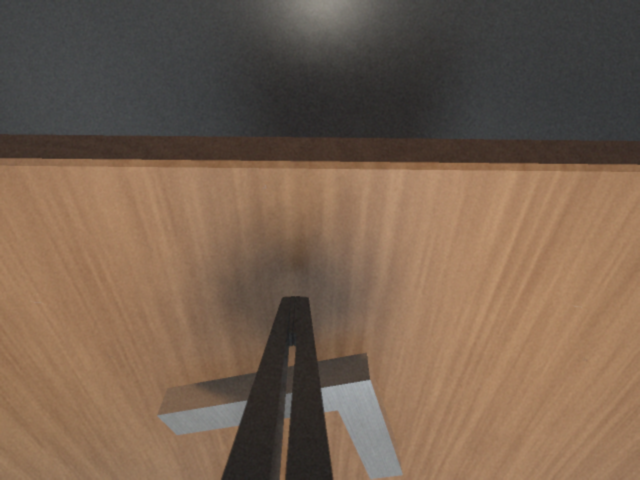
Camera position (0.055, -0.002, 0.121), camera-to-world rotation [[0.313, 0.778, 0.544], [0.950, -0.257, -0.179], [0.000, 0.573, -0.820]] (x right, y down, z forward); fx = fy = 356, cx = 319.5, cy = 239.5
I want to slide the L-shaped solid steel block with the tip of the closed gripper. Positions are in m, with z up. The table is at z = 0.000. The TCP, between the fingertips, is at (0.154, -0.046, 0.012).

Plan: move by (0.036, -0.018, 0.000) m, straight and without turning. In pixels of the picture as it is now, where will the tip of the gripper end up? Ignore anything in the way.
(286, 360)

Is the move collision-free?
Yes.

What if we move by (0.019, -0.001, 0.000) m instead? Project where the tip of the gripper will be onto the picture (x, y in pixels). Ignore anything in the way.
(309, 331)
